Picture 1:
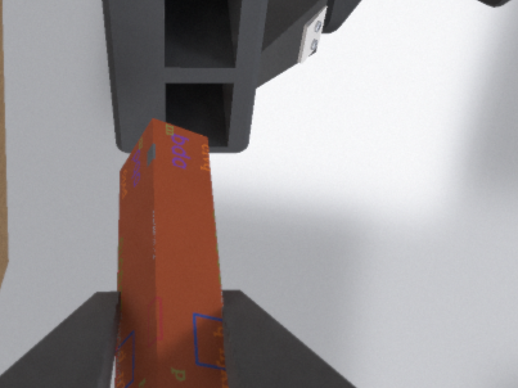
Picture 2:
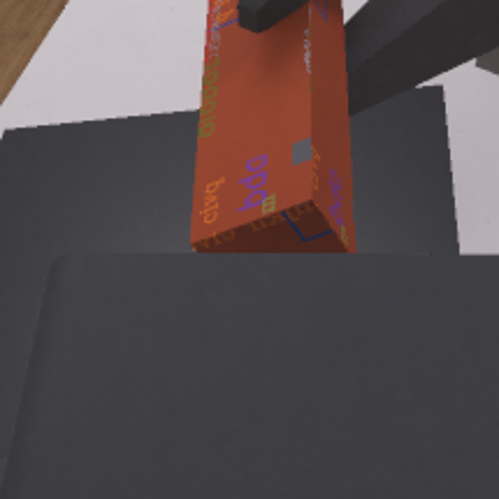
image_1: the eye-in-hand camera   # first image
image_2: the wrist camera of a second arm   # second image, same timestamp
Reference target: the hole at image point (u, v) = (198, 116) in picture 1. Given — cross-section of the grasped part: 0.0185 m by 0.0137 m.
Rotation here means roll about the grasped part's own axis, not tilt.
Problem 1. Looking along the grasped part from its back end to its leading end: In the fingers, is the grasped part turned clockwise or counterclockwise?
Clockwise
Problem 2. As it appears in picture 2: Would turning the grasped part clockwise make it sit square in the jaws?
Yes
